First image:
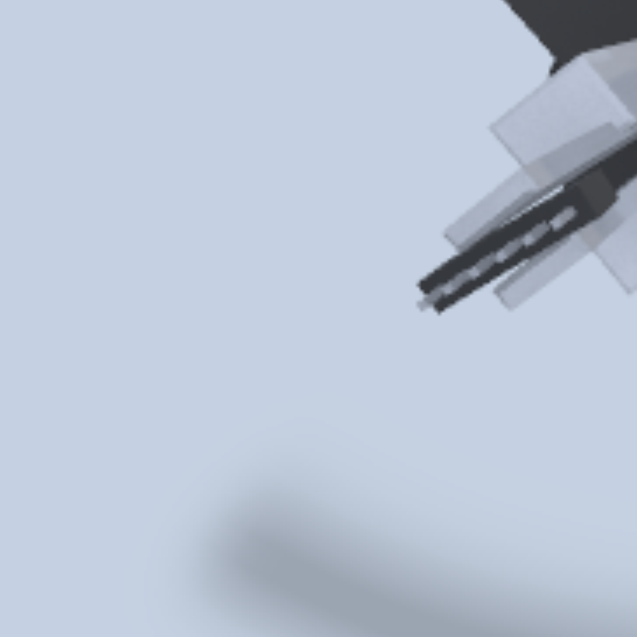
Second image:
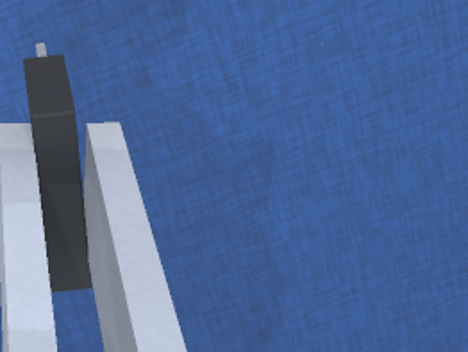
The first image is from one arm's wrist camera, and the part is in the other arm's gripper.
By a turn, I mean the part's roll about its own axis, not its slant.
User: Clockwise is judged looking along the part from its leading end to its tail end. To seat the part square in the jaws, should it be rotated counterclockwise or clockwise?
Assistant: counterclockwise
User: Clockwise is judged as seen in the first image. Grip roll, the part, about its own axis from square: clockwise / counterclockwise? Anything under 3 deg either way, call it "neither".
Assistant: clockwise
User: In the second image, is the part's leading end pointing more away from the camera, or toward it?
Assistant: away
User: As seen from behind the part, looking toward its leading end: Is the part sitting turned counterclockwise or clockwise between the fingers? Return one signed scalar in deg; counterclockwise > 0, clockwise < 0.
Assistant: 7
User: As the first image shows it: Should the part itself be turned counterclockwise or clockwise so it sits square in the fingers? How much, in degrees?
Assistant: counterclockwise, 7 deg
